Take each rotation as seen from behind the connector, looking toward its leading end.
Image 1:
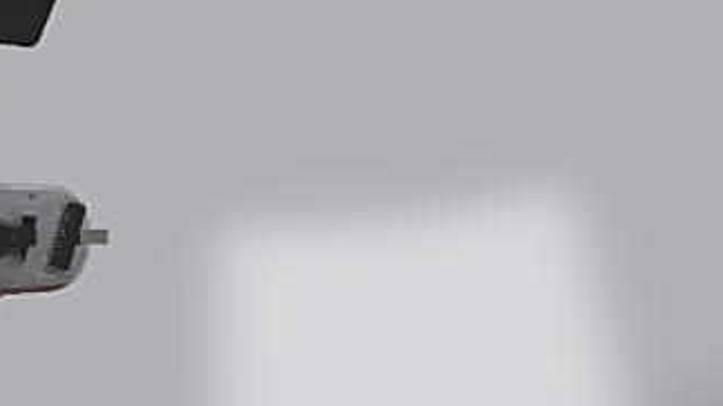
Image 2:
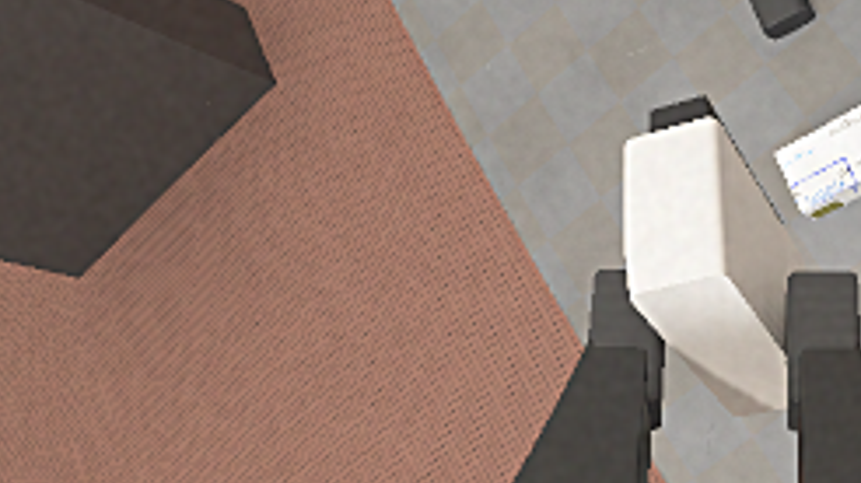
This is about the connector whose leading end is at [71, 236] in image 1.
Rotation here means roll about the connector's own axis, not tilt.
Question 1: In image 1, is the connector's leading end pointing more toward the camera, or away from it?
Toward

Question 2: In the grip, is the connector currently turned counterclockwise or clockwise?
Counterclockwise
